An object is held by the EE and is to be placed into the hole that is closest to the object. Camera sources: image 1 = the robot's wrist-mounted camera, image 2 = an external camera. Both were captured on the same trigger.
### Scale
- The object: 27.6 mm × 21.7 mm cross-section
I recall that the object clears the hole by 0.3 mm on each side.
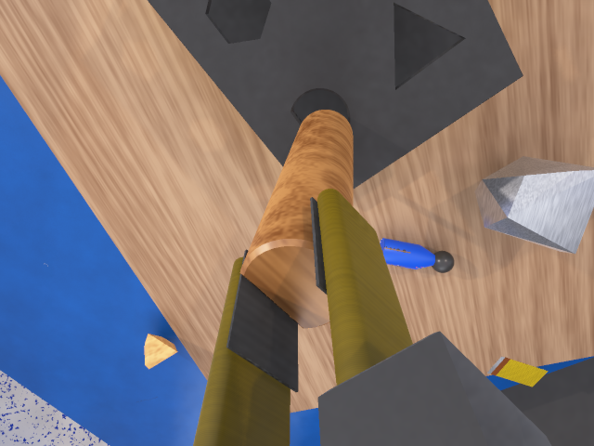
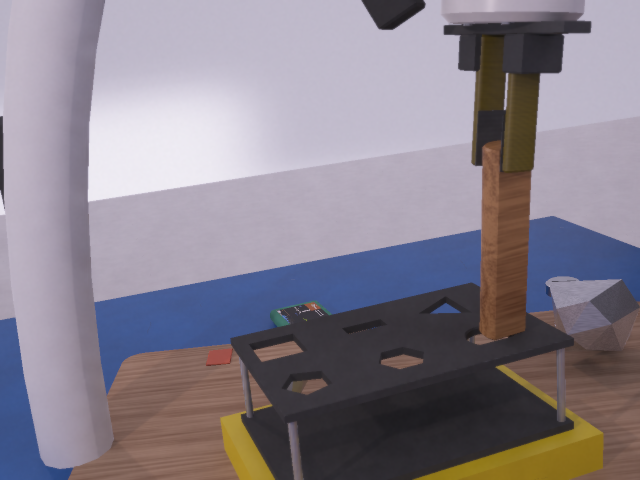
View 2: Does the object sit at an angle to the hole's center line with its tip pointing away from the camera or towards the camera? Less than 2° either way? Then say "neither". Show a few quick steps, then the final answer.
If it were straight, the object would be seen about 66° from end-on
It's seen about 62° from end-on
Its tail end leans 66 - 62 = 4° towards the camera, so its tip points away from the camera
Answer: away
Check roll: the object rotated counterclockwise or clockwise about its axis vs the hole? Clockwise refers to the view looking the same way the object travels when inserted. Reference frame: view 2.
counterclockwise
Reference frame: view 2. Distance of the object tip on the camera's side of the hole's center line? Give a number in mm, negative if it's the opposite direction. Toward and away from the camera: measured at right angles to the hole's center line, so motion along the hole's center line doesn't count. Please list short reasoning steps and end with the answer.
Tip at (502,331), hole at (489,335)
Gap along the axis ≈ 1.2 mm
Pushed straight in, it lands at (502,333)
Its miss has a component of 1.5 px away from the camera
Scale that way ≈ 0.66 px/mm
Offset = 1.5 / 0.66 = 2.3 mm
Answer: -2.3
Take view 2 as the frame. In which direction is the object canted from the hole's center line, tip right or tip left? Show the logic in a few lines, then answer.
Tip at (502,331)
50 mm back along its center line: (504,257)
If it were straight, that would be at (500,255)
The difference has a component of 4.1 px right
At about 1.71 px/mm, that's 4.1 / 1.71 = 2.4 mm
Its tail end leans asin(2.4 / 50) = 3° that way, so its tip points left
Answer: left
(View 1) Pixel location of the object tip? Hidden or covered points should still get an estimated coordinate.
(325,136)
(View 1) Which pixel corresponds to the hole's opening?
(319,120)
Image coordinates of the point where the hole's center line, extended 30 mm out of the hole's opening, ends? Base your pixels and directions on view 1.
(318,135)
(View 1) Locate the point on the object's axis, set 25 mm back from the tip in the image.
(322,154)
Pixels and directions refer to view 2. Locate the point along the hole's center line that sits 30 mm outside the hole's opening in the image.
(487,289)
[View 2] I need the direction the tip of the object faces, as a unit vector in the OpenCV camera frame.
[0.06, 0.93, 0.35]
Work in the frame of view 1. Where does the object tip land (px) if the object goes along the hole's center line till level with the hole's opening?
(325,136)
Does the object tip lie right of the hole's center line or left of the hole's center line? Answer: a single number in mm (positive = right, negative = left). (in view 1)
+3.1
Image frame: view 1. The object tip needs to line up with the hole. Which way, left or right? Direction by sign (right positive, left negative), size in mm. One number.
-3.1
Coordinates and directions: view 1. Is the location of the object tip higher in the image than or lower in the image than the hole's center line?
lower
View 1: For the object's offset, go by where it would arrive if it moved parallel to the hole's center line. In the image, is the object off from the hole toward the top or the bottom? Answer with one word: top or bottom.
bottom
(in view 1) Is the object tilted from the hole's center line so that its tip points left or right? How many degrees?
3° right
